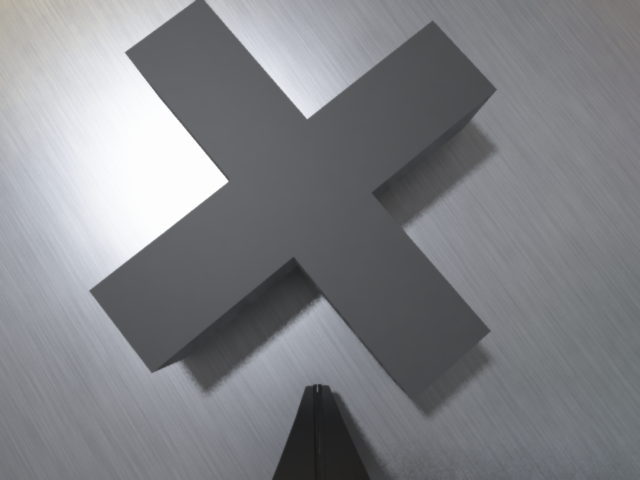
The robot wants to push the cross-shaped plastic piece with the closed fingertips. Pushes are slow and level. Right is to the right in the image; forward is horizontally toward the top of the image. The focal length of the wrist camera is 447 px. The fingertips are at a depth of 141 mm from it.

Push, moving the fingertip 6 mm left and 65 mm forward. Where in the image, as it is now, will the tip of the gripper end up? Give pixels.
(300, 192)

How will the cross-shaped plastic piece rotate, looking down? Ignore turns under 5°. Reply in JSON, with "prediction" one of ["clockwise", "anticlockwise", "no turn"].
{"prediction": "no turn"}
